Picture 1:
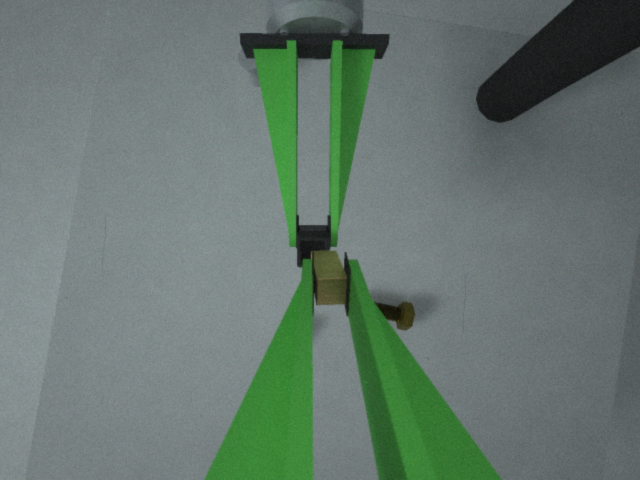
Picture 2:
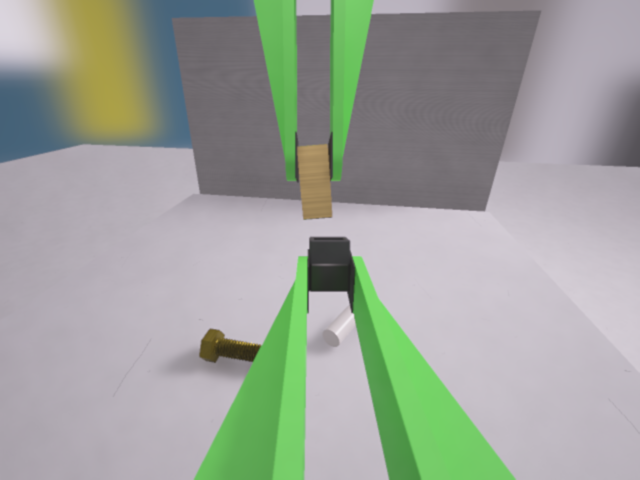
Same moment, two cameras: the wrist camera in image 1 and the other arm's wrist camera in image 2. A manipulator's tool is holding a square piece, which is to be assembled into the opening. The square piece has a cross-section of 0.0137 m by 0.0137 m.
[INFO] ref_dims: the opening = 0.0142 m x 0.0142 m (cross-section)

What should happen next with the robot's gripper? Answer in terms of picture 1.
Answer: Swing the square piece's back end 5° to the left, pivoting on its leading end. Shift the square piece 5 mm to the left and 2 mm nearer to the camera. Then push it straight in.
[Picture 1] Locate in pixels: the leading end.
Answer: (323, 262)
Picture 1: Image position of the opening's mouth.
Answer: (313, 252)
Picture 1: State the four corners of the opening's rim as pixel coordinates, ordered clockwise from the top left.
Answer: (300, 241), (325, 241), (325, 264), (301, 264)
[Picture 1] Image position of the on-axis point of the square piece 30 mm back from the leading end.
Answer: (330, 288)
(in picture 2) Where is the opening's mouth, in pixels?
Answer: (328, 238)
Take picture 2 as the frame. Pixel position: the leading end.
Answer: (317, 218)
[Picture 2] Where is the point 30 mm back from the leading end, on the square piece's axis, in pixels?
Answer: (312, 154)
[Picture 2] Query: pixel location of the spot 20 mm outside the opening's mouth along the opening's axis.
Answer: (329, 196)
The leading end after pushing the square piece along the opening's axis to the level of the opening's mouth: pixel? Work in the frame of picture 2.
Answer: (317, 238)
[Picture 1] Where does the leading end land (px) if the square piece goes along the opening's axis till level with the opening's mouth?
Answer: (322, 255)
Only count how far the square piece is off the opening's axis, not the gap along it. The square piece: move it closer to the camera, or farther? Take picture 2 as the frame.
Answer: Closer
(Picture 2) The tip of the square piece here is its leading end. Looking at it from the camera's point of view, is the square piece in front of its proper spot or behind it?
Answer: behind
